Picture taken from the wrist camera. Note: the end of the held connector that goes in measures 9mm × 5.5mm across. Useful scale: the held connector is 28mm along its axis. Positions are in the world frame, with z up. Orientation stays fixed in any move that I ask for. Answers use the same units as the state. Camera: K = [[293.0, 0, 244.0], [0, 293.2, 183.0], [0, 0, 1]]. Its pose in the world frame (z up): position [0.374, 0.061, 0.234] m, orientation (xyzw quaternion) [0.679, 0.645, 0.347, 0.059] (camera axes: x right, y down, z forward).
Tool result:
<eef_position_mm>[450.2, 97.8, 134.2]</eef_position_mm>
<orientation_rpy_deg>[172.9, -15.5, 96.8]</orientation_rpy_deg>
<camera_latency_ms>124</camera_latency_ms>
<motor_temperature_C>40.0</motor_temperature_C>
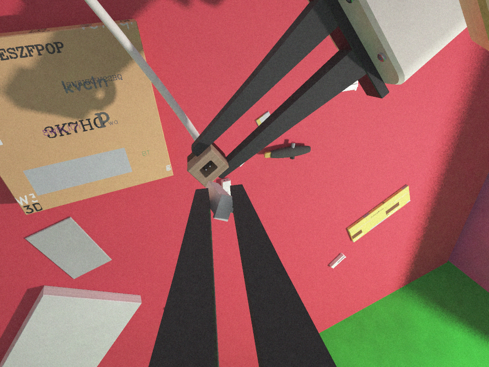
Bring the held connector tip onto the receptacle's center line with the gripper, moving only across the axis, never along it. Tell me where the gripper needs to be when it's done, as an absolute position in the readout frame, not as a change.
[448.7, 98.0, 134.0]
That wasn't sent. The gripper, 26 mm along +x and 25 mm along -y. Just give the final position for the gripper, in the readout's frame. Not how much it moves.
[476.2, 72.8, 134.2]
